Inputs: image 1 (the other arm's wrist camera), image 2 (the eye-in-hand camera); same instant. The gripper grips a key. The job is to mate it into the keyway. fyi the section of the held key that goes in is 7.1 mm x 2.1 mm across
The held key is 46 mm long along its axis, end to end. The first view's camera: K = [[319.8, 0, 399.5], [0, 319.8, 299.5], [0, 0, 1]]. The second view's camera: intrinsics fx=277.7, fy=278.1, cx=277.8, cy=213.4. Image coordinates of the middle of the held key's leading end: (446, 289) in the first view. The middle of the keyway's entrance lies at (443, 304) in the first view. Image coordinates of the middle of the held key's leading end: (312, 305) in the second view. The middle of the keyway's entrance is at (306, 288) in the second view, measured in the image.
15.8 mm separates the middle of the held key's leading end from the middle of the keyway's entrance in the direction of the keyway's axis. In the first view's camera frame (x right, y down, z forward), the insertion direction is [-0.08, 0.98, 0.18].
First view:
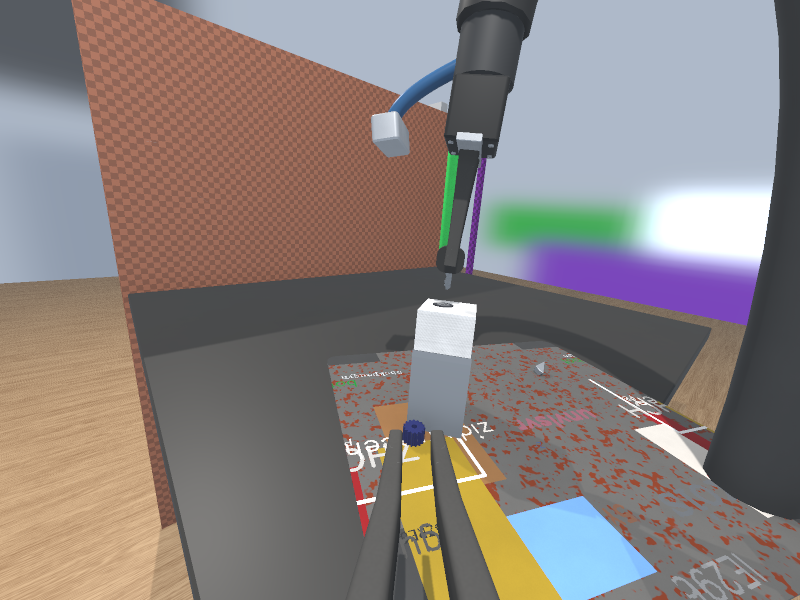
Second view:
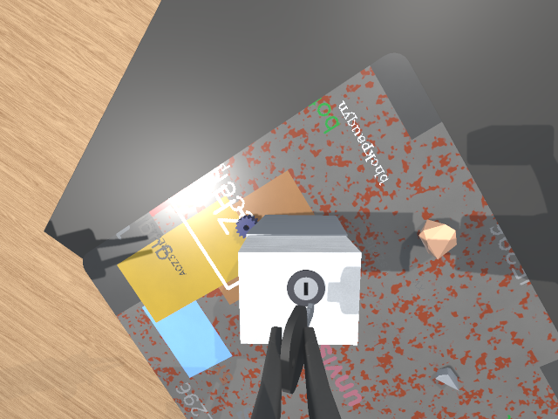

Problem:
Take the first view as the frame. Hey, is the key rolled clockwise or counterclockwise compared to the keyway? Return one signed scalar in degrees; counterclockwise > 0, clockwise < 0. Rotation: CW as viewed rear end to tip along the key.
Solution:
0

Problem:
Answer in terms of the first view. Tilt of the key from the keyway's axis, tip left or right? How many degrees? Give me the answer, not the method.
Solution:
1° left

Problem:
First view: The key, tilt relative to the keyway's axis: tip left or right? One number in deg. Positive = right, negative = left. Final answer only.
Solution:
-1

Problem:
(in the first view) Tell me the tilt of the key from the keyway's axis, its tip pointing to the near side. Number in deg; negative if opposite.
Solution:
-17

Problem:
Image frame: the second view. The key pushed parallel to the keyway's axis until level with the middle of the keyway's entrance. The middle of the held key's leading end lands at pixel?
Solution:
(309, 291)

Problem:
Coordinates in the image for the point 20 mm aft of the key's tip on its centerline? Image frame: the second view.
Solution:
(302, 328)

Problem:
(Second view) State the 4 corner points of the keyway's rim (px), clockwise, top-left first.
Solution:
(303, 282), (308, 282), (308, 295), (303, 295)

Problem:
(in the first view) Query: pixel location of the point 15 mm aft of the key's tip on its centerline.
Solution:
(448, 275)

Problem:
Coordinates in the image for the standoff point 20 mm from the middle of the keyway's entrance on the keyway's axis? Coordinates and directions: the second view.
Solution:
(309, 306)

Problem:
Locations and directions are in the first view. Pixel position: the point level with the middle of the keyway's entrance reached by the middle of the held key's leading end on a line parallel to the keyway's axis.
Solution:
(444, 304)

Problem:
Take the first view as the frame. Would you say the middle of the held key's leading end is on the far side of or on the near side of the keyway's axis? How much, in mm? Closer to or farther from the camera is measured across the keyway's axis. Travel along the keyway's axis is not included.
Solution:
2 mm to the far side

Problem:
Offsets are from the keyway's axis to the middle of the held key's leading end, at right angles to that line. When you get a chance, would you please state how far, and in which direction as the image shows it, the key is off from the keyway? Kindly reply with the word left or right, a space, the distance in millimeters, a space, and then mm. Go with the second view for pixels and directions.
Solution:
right 2 mm

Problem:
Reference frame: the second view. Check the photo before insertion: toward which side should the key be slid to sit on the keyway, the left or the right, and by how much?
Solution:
The left, 2 mm
